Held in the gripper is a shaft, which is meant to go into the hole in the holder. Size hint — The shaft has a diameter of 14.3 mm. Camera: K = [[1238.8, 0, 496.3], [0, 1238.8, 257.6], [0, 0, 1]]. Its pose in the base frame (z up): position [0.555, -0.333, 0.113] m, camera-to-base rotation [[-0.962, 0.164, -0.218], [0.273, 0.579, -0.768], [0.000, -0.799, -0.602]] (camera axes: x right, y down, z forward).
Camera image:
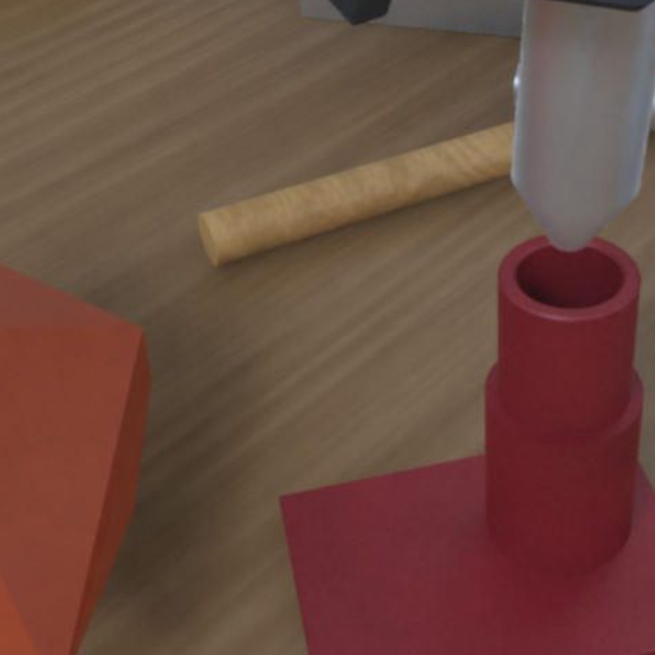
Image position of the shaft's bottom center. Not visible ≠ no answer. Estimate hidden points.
[568, 240]
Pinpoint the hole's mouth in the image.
[569, 272]
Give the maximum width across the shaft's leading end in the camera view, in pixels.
37 px
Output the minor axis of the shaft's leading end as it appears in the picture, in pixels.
21 px
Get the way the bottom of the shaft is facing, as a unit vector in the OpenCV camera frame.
[-0.06, 0.80, 0.59]
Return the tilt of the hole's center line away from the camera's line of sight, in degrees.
52 degrees
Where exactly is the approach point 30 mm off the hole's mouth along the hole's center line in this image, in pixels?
[577, 88]
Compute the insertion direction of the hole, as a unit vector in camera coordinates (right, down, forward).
[0.00, 0.80, 0.60]
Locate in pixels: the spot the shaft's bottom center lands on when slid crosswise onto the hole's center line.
[576, 121]
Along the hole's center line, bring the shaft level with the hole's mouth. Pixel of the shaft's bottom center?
[561, 400]
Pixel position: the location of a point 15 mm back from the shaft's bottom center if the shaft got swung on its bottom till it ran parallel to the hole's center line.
[572, 127]
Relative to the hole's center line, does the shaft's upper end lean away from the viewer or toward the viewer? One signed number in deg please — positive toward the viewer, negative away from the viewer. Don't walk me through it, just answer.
-1
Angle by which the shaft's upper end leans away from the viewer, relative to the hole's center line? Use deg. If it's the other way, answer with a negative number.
1
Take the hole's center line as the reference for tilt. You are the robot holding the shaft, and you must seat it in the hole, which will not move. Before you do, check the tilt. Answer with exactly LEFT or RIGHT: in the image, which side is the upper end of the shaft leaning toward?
RIGHT
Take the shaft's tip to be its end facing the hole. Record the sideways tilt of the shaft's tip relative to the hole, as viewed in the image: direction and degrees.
Left, 4°
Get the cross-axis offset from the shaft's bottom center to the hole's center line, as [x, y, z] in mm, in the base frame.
[-9.4, -24.8, 0.0]
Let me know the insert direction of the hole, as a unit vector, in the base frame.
[0.00, 0.00, -1.00]
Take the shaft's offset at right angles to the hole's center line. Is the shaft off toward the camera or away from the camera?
toward the camera
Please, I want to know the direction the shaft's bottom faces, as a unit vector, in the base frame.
[0.06, -0.01, -1.00]
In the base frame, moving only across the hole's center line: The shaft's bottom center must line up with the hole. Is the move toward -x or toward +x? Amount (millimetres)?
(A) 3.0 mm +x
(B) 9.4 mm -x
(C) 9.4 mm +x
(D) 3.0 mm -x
B
